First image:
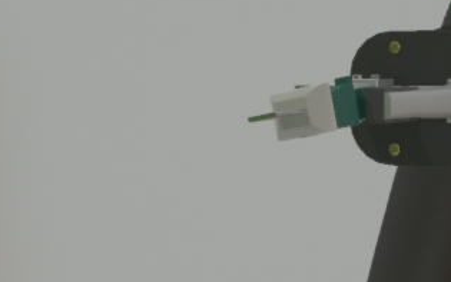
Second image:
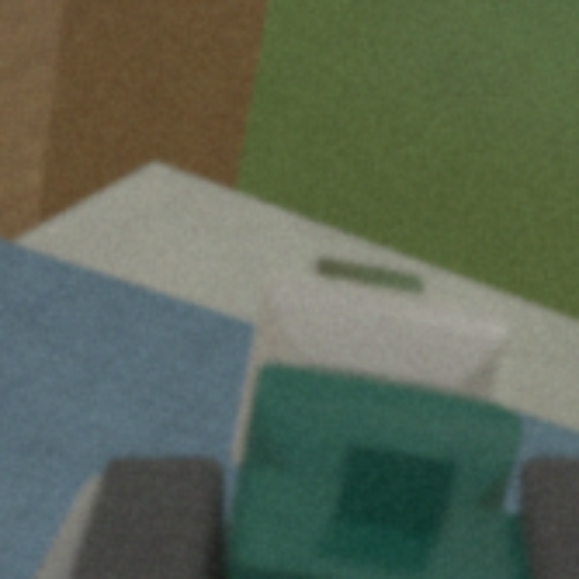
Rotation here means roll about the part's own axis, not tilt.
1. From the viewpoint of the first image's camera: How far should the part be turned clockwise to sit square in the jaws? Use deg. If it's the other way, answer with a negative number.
11

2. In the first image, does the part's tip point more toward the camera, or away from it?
Toward

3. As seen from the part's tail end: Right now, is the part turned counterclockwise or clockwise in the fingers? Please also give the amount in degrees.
Clockwise, 11°

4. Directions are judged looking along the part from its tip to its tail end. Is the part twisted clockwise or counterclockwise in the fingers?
Counterclockwise

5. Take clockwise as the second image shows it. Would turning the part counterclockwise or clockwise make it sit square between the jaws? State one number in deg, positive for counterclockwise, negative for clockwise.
11
